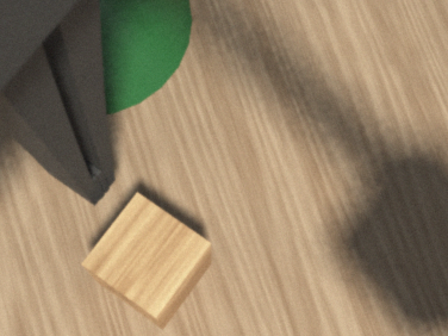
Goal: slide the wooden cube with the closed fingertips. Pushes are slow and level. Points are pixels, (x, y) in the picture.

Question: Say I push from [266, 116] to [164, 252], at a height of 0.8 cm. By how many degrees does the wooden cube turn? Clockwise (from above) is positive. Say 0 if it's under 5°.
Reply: 0
